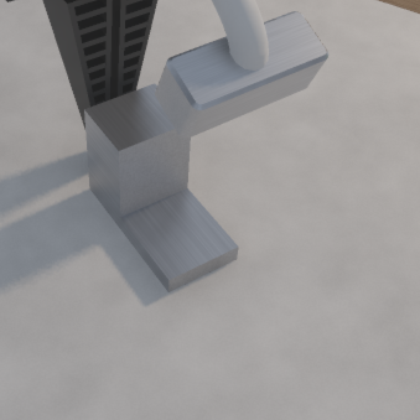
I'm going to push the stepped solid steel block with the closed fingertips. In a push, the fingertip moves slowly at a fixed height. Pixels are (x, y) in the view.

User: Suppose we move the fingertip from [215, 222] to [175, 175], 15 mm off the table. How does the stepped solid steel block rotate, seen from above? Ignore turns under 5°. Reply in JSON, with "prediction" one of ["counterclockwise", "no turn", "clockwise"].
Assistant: {"prediction": "counterclockwise"}
